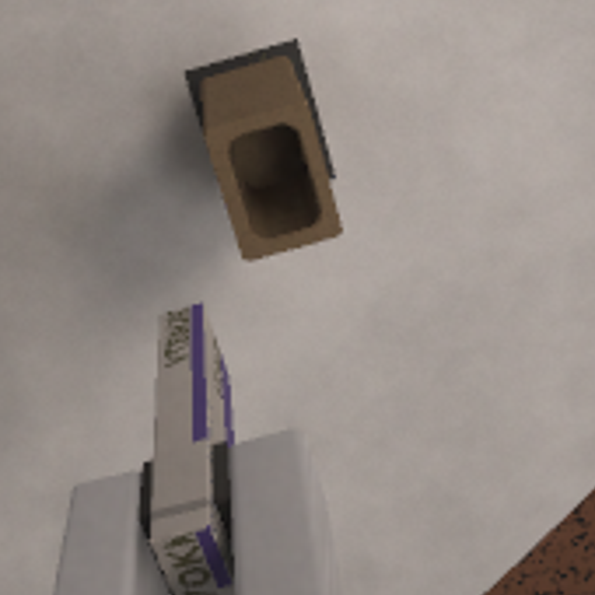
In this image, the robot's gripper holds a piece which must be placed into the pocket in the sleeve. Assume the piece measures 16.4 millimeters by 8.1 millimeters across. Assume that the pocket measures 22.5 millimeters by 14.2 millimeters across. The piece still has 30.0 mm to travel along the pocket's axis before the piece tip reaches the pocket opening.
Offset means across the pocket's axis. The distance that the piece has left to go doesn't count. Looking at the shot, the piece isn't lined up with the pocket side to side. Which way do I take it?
Right
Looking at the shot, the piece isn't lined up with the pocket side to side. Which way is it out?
Left
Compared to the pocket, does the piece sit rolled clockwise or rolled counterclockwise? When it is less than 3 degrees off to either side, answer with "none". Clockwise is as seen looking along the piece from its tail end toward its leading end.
none
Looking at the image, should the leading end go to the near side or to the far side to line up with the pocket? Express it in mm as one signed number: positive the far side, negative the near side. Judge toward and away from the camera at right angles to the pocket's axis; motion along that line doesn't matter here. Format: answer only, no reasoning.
-18
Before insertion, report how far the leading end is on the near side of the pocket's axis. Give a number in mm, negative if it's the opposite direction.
-18
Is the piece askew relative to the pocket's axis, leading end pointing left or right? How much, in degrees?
0 degrees
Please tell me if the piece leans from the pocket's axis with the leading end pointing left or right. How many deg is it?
0 degrees
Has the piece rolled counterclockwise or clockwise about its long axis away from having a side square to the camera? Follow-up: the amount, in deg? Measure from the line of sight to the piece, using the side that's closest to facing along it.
17 degrees counterclockwise
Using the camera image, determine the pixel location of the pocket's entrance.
(274, 183)
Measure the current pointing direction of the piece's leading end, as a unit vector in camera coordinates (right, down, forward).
[-0.01, -0.30, 0.95]
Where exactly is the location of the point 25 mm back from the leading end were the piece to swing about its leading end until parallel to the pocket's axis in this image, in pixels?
(196, 423)
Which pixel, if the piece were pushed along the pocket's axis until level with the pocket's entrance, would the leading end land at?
(193, 276)
